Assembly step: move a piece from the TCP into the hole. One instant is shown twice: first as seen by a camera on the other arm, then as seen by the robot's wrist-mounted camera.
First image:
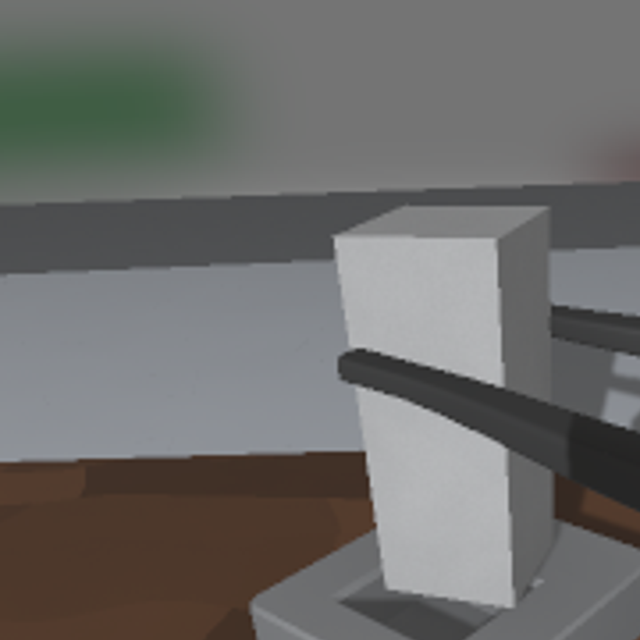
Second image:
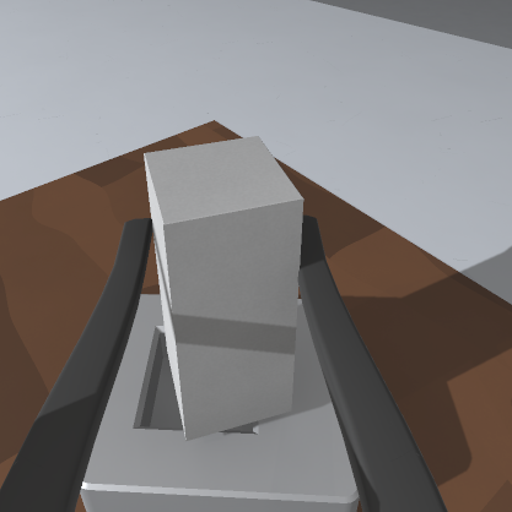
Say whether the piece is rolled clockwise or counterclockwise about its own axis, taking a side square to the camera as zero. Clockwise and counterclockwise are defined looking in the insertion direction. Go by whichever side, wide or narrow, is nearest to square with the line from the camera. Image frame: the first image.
clockwise

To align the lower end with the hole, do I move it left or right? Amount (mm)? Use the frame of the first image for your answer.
9.2 mm left

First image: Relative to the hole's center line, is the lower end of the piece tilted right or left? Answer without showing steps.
right

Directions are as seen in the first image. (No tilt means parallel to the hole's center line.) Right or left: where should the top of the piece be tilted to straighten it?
right

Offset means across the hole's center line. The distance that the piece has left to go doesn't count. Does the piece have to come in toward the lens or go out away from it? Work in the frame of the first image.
in

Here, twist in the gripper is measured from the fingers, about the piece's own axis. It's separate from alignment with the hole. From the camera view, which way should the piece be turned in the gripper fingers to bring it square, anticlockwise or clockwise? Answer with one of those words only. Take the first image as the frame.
clockwise

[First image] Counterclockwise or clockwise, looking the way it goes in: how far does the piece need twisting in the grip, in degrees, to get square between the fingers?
clockwise, 16 degrees

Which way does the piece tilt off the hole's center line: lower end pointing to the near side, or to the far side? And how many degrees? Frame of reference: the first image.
1° to the near side

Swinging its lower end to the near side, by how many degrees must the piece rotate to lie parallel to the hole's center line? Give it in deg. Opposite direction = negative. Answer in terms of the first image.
-1

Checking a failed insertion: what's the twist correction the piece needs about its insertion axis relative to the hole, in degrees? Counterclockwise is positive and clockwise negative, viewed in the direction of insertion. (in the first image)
-19°
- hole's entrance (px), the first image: (437, 589)
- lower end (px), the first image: (472, 564)
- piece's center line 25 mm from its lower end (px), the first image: (465, 471)
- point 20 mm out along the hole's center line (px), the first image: (432, 517)
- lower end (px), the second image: (225, 379)
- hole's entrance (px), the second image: (201, 374)
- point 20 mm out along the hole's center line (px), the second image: (198, 334)
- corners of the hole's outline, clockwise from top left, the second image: (159, 329), (254, 332), (252, 428), (139, 423)
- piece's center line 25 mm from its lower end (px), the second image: (223, 324)
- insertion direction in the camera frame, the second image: [0.02, 0.86, 0.51]
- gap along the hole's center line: 4.6 mm
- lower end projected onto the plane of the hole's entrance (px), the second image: (225, 388)
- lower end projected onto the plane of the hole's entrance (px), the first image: (473, 580)
